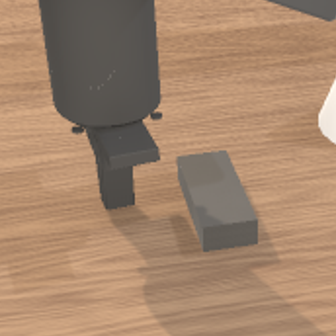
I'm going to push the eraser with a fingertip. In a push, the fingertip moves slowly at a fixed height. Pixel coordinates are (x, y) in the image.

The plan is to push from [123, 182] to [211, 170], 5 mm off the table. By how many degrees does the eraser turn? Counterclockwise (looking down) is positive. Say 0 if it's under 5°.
-33
